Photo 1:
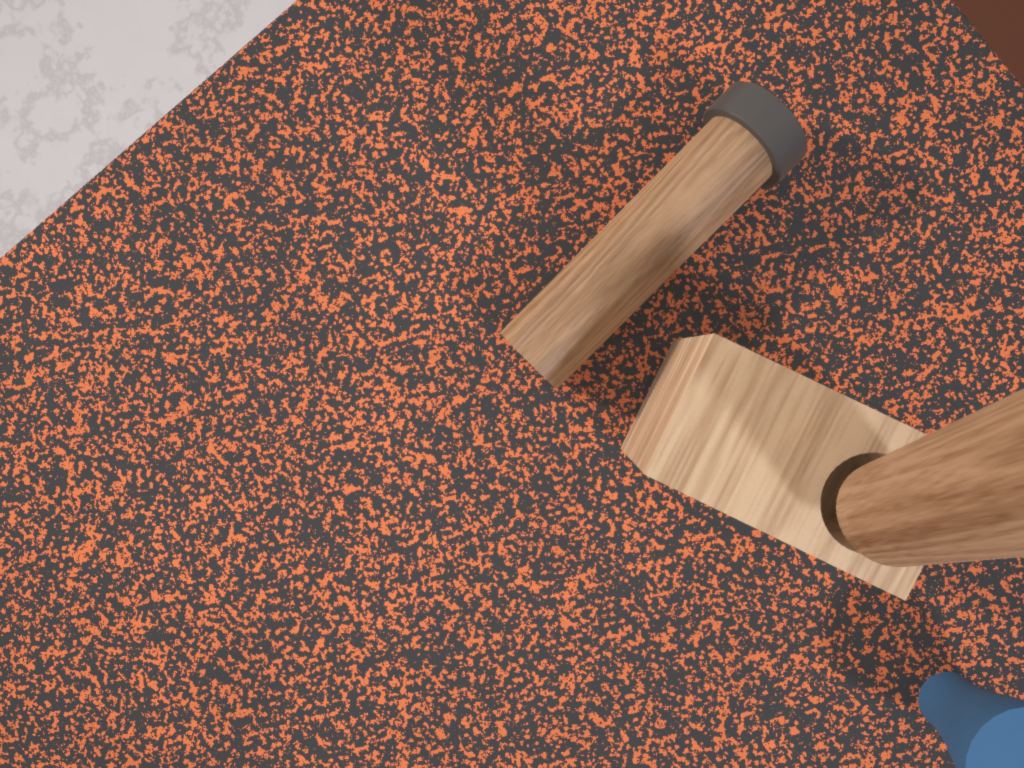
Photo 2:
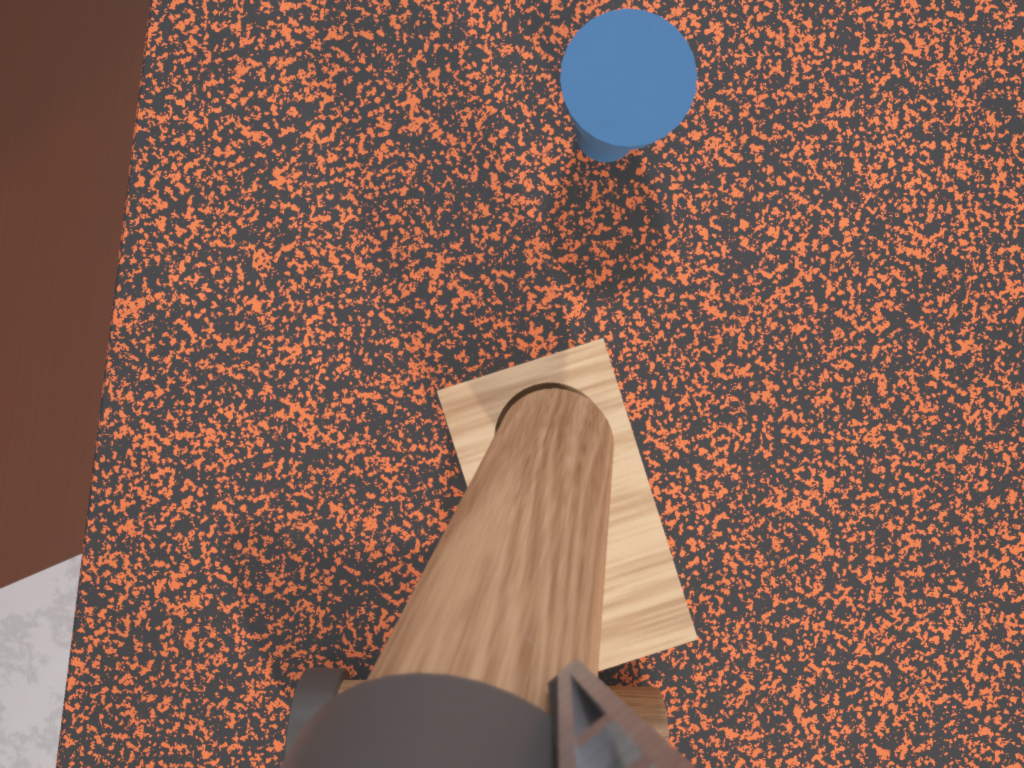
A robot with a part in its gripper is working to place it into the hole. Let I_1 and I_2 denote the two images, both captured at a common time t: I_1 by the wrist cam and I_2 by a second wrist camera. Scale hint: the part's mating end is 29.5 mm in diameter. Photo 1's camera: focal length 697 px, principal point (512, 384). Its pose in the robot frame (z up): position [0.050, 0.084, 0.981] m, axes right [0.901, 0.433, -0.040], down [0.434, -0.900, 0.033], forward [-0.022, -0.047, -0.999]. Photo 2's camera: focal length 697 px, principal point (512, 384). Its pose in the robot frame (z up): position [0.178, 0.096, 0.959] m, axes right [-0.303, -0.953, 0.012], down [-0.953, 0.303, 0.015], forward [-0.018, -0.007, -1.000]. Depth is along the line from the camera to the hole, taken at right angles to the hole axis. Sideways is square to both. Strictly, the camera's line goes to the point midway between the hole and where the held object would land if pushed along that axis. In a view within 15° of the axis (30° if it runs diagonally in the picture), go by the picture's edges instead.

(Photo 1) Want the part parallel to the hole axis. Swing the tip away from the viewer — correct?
No

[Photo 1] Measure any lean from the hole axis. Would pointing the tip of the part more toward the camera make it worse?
No

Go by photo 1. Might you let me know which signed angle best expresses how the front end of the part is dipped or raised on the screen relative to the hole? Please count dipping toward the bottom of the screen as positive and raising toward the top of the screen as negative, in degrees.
+15°
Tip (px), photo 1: (891, 513)
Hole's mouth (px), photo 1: (872, 503)
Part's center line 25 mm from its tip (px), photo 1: (931, 502)
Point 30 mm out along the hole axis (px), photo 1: (928, 527)
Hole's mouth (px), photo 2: (550, 439)
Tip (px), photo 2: (555, 443)
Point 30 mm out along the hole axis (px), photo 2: (559, 451)
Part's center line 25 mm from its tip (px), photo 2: (543, 485)
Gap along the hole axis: 12 mm
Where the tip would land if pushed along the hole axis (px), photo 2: (552, 439)
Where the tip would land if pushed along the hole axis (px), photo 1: (871, 504)

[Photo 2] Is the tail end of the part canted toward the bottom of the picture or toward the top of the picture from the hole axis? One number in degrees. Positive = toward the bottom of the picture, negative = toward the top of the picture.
+16

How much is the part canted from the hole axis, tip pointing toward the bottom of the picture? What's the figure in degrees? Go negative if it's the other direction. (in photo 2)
-16
